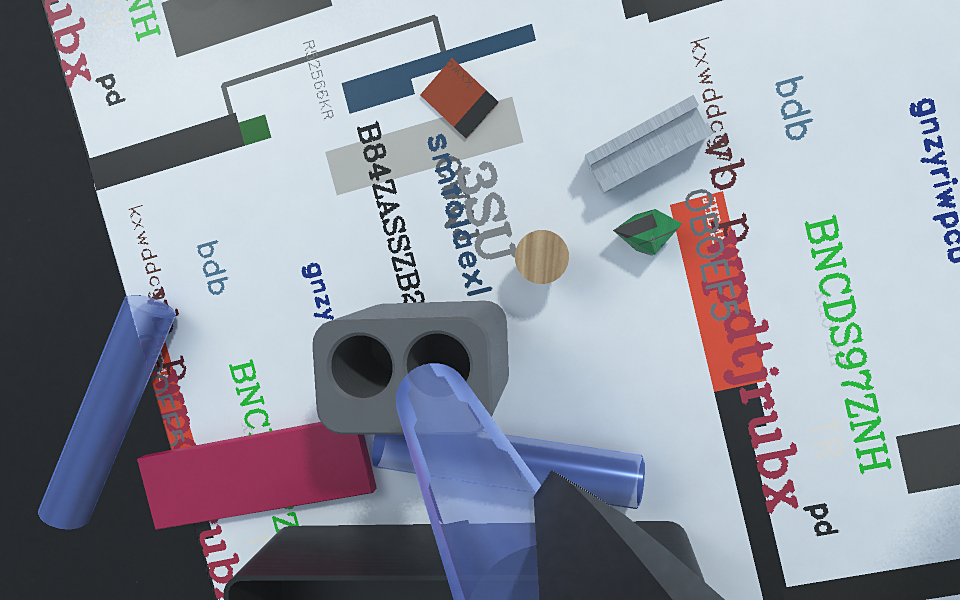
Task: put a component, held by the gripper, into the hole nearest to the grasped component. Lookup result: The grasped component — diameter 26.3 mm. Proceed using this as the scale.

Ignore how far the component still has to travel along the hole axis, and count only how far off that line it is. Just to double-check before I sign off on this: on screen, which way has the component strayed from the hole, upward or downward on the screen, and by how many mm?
Downward, 4.2 mm
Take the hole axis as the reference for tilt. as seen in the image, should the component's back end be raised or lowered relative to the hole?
it should be raised.
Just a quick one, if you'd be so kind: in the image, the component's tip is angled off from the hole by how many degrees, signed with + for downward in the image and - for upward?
-2.9°
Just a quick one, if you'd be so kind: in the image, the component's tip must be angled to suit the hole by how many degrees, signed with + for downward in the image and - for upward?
+2.9°
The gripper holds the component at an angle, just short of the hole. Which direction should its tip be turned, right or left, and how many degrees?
Right, 19.6 degrees
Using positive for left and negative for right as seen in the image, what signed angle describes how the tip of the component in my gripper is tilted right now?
19.6°
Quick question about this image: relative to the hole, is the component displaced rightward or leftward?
It's displaced rightward.
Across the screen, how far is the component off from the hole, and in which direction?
5.9 mm to the right
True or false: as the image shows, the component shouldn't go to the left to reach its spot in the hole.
False
